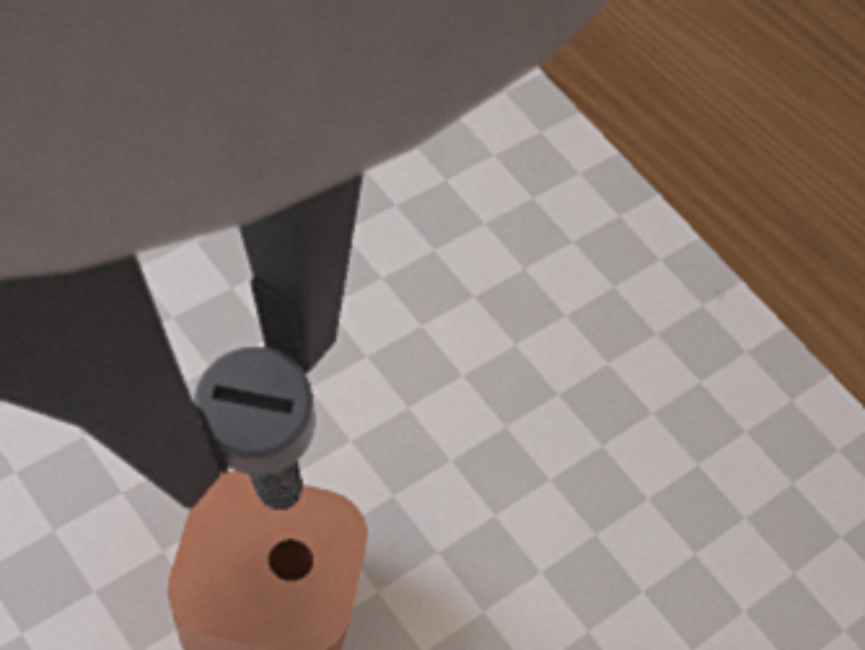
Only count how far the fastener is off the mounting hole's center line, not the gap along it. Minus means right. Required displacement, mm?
-2.8 mm

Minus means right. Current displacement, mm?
2.8 mm

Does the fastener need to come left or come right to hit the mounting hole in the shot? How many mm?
Right, 2.8 mm

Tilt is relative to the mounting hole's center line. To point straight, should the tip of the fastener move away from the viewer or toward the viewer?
toward

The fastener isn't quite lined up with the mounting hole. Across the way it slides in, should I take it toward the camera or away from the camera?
toward

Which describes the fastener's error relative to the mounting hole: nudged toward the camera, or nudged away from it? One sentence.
It's nudged away from the camera.

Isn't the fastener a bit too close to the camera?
No

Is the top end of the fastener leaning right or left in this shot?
Left.
